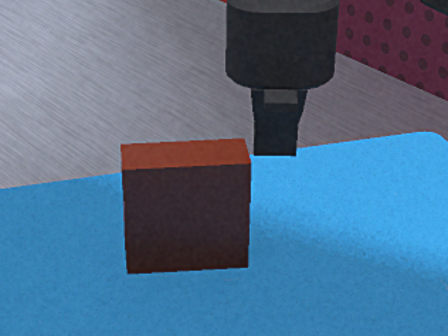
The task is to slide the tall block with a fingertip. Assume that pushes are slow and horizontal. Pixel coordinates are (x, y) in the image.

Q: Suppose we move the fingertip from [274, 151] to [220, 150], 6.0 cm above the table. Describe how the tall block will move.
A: It slides, and turns counterclockwise by about 15° (seen from above).

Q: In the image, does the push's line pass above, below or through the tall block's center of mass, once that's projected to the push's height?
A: Above it
